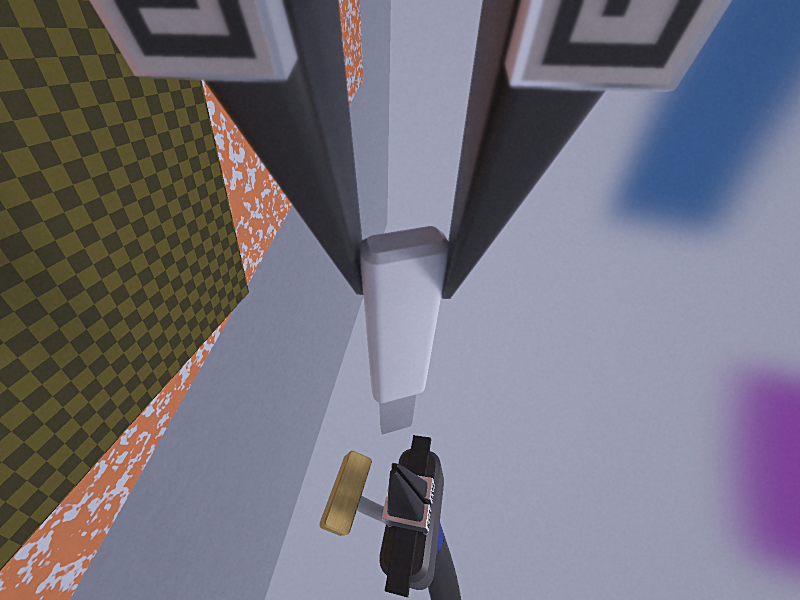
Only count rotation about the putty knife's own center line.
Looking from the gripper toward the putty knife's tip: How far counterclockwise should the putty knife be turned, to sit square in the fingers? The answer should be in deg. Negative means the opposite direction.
-20.0
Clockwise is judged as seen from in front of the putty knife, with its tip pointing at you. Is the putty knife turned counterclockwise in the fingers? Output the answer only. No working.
No
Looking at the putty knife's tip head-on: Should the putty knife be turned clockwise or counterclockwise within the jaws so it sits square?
Counterclockwise
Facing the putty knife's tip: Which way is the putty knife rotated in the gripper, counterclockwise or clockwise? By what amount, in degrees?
Clockwise, 20.0°
